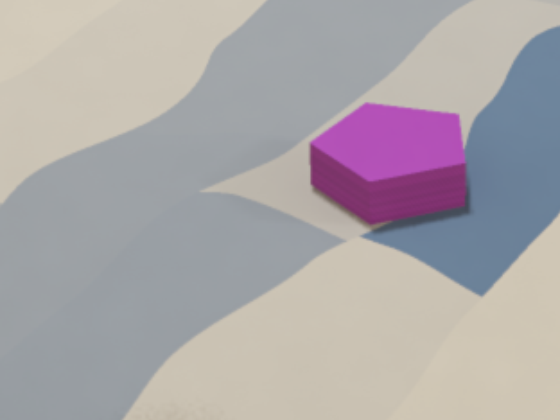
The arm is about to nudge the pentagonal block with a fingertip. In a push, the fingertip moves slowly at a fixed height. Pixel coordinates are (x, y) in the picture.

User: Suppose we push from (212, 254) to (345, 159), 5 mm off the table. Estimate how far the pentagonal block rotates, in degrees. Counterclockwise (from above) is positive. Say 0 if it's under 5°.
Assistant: -19

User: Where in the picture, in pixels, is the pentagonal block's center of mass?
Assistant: (394, 161)

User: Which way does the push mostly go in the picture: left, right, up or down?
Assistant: right
